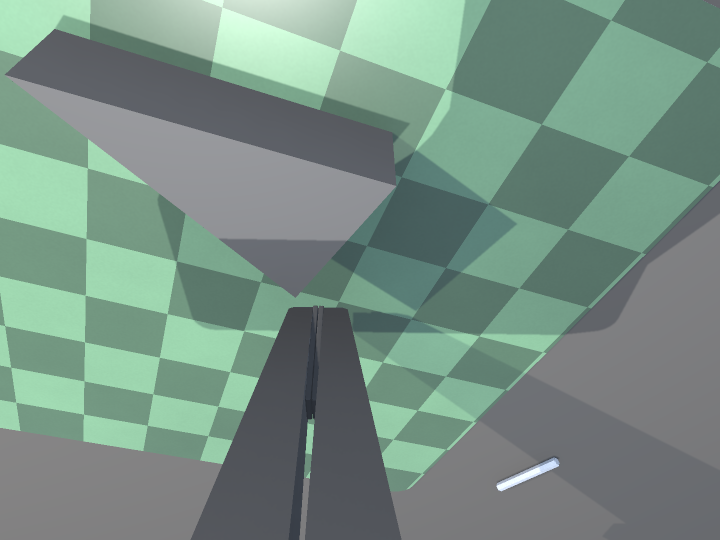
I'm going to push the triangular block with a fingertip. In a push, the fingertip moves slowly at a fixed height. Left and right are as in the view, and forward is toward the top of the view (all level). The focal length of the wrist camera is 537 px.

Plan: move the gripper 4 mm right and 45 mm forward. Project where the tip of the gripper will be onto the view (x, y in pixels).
(323, 188)

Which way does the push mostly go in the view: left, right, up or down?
up

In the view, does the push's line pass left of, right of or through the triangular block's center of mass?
Right of it

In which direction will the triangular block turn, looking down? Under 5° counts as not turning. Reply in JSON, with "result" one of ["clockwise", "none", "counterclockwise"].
{"result": "counterclockwise"}

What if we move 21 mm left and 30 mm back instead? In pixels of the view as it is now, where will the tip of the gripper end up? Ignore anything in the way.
(261, 374)
